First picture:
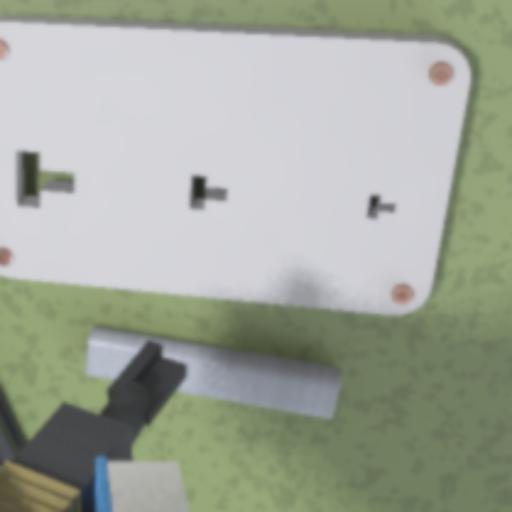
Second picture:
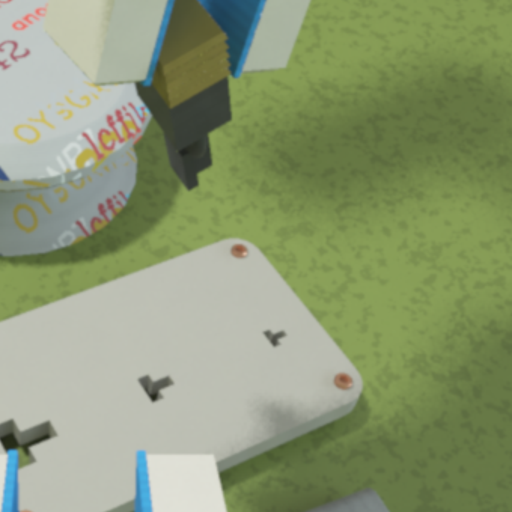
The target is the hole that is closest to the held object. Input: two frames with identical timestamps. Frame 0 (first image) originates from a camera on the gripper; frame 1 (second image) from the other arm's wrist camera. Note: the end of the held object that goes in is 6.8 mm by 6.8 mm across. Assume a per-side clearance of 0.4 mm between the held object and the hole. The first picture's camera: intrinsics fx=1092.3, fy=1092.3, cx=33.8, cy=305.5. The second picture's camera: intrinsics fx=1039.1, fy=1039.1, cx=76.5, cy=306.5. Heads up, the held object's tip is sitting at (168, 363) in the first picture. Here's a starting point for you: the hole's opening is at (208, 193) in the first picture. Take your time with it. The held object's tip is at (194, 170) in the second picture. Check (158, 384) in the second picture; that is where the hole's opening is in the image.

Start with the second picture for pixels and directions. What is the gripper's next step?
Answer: Swing the held object's back end 10° right and 18° farther from the camera, pivoting on its leading end. Move the held object 1 mm right and 1 mm closer to the camera. Then slide it straight in.
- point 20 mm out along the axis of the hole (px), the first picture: (199, 234)
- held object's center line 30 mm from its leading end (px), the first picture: (67, 489)
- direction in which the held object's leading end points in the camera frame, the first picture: [0.53, -0.53, 0.66]
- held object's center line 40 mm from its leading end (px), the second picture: (172, 41)
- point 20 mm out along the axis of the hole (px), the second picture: (168, 334)
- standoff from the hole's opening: 70 mm
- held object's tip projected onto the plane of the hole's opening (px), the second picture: (155, 380)
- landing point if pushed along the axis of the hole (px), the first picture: (208, 187)
